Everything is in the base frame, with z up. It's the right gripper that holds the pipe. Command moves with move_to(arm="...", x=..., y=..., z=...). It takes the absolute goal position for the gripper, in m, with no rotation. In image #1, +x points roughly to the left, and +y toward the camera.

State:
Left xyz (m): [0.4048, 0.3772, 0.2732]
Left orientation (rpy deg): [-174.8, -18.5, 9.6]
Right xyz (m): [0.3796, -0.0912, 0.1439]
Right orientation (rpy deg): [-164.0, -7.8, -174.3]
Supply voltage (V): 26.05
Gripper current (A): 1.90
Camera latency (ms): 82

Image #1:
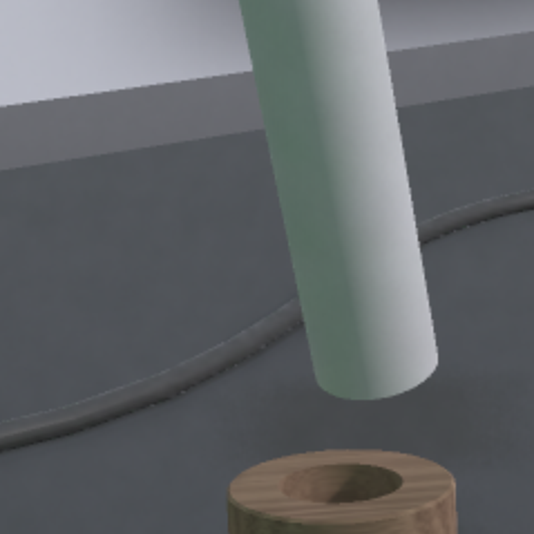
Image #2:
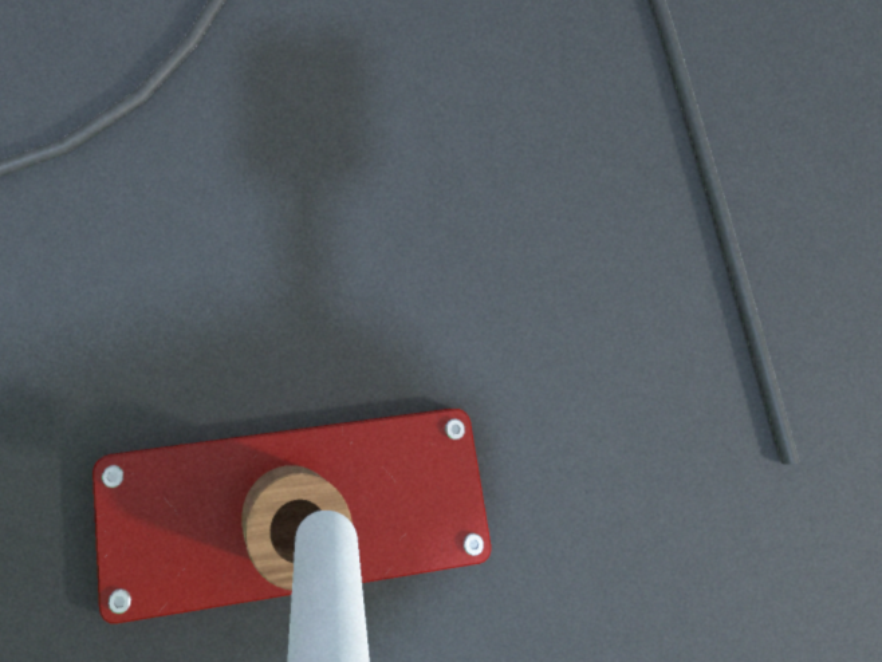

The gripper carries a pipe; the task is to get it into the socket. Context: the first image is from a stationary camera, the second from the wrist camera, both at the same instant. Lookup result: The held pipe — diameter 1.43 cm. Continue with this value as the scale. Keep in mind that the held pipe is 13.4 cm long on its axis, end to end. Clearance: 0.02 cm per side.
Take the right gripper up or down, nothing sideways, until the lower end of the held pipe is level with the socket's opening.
move_to(arm="right", x=0.3796, y=-0.0912, z=0.1299)

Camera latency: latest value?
82 ms

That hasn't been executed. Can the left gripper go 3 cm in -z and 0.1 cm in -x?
move_to(arm="left", x=0.4038, y=0.3772, z=0.2432)
